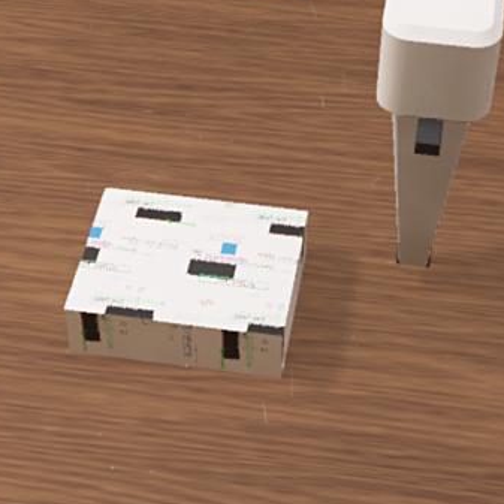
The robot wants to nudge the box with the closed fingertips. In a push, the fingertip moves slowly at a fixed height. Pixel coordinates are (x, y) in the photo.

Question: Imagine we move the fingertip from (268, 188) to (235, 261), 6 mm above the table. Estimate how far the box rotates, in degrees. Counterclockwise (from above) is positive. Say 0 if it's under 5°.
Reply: -8
